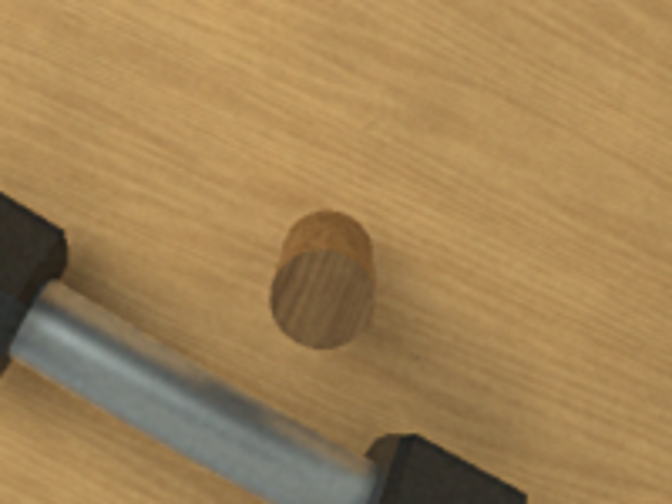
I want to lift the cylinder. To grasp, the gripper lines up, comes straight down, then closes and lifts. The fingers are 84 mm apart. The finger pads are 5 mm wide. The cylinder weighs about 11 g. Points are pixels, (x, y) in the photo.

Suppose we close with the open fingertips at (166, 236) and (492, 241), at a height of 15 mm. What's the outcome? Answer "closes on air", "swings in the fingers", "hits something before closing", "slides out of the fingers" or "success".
success
